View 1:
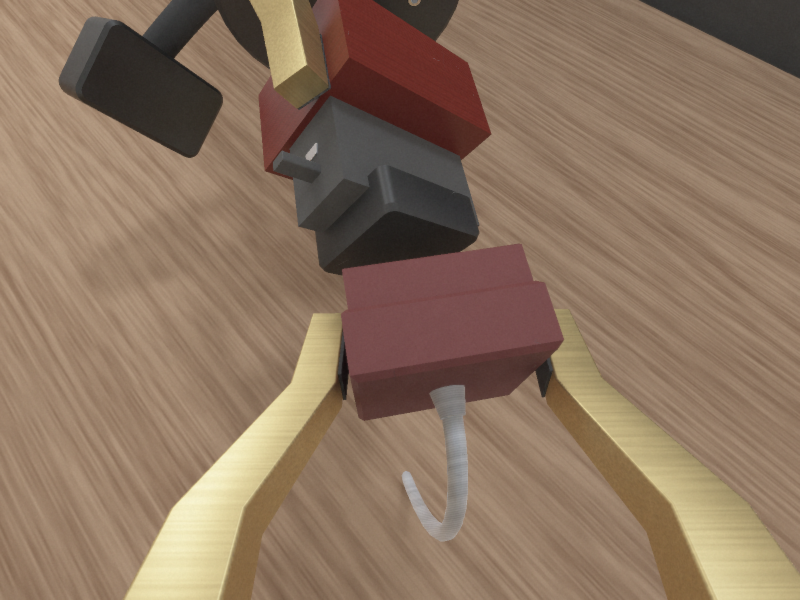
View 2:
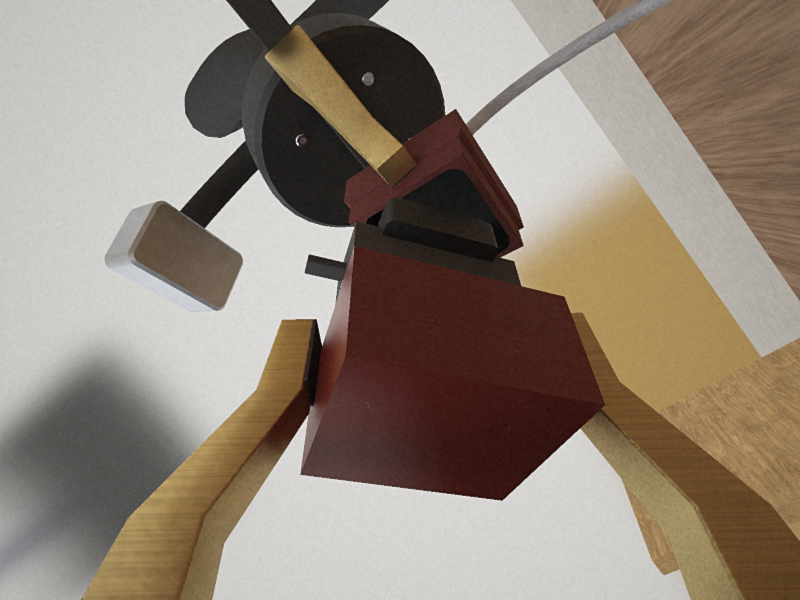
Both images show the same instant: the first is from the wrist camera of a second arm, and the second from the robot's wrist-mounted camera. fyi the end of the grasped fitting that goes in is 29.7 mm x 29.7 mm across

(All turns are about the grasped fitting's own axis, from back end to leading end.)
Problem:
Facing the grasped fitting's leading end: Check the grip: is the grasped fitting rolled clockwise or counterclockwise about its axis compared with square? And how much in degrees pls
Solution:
19.2° counterclockwise
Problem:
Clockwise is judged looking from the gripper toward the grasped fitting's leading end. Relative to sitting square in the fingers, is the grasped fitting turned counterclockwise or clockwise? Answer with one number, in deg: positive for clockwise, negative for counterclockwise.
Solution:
19.2
